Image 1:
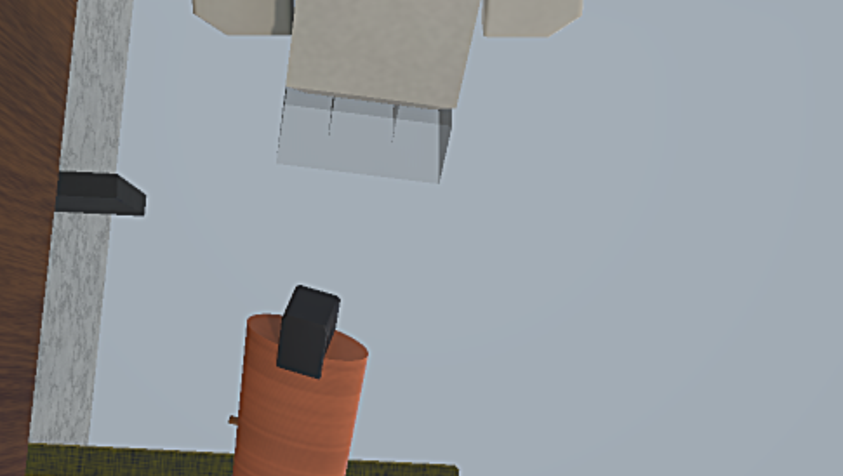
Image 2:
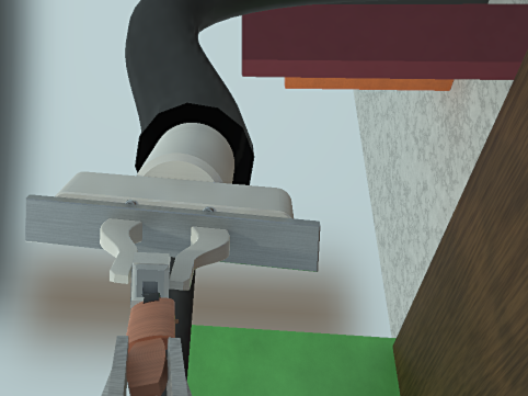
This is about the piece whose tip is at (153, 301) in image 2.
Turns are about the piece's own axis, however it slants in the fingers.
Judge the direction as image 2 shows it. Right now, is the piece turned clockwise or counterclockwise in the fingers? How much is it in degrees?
Counterclockwise, 13 degrees
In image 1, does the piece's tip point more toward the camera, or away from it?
Toward
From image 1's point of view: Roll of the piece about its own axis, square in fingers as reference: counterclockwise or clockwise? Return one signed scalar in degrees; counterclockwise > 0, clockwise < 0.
-13
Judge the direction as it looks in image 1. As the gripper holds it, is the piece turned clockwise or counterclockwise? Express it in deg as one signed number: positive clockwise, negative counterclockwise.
13
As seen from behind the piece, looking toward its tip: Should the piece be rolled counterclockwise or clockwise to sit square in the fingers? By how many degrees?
Clockwise, 13 degrees
